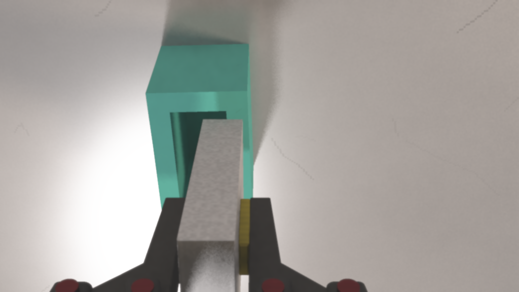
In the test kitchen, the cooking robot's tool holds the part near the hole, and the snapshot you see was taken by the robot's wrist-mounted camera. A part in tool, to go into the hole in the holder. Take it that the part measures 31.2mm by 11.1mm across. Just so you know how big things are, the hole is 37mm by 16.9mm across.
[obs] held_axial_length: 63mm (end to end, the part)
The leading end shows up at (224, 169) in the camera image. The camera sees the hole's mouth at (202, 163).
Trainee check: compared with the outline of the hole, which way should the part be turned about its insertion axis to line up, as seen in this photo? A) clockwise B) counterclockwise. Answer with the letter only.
B

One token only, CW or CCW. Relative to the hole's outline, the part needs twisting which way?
CCW

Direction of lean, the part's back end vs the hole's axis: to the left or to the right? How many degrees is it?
Left, 1°

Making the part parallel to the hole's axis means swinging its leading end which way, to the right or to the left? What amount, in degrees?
Left, 1°

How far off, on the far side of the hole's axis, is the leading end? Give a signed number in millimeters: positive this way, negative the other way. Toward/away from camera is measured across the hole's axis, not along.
-7.7

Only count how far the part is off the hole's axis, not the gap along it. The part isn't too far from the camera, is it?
No, it isn't.

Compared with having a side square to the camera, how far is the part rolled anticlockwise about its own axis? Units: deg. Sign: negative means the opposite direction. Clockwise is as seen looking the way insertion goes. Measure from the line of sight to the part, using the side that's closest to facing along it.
+7

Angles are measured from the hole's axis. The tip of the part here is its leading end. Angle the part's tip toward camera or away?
toward

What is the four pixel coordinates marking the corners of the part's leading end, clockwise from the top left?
(203, 119), (242, 119), (243, 215), (206, 215)

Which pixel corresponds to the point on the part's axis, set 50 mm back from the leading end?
(212, 269)

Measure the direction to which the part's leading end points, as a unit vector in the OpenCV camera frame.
[0.00, -0.41, 0.91]

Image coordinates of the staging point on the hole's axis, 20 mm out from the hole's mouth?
(197, 201)

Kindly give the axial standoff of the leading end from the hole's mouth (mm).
13.2 mm

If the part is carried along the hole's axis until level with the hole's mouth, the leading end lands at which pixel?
(226, 145)

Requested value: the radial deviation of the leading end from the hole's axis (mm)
10.2 mm
